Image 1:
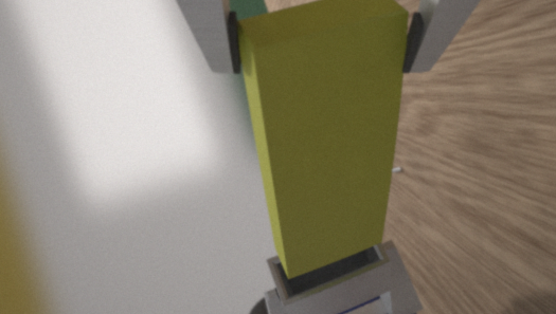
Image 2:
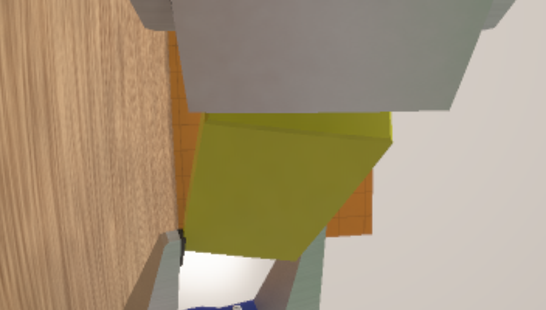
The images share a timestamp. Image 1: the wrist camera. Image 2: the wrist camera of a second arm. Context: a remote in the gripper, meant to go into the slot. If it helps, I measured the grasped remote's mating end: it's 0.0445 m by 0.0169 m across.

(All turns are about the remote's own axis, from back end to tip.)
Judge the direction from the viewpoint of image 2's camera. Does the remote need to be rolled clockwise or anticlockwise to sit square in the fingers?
Anticlockwise

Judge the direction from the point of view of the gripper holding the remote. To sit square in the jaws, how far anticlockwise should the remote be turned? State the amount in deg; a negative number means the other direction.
-20

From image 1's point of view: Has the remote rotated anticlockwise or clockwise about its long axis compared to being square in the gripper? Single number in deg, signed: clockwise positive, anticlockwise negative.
-20

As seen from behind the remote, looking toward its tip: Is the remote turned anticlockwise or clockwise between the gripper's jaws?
Anticlockwise

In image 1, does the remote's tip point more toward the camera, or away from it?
Away
